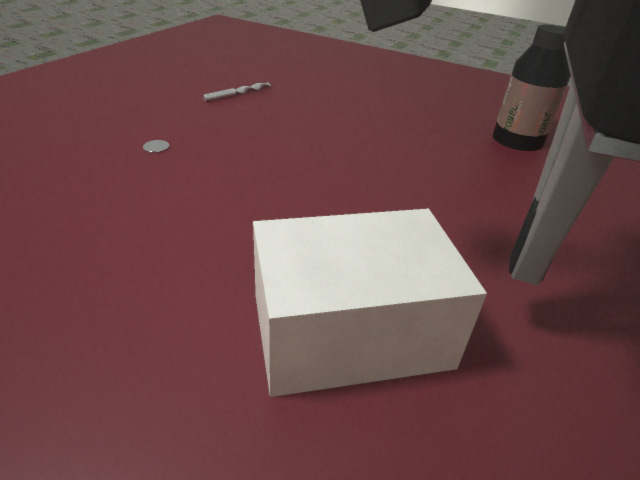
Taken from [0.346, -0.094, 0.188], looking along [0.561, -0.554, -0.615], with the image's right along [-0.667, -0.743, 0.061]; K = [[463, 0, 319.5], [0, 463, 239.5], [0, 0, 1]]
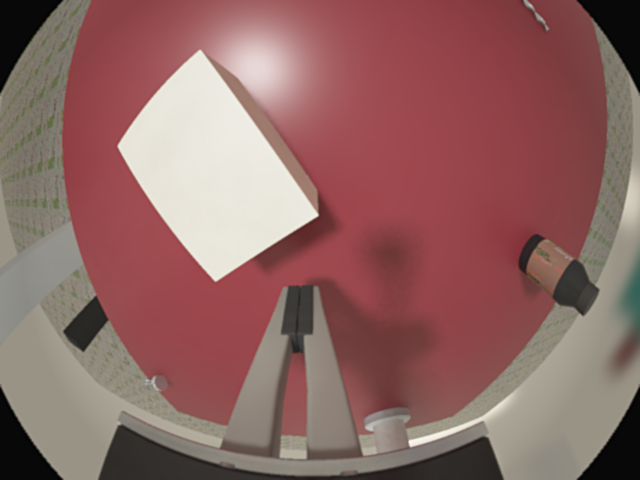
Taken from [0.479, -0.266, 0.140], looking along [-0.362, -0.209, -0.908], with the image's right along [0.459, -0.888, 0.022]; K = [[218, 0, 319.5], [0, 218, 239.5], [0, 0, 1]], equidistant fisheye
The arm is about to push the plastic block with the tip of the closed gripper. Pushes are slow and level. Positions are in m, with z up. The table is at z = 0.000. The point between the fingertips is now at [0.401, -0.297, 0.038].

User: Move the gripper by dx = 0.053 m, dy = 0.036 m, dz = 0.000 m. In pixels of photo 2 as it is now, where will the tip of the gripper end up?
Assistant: [280, 188]

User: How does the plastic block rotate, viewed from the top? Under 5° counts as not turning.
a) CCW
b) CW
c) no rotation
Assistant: a
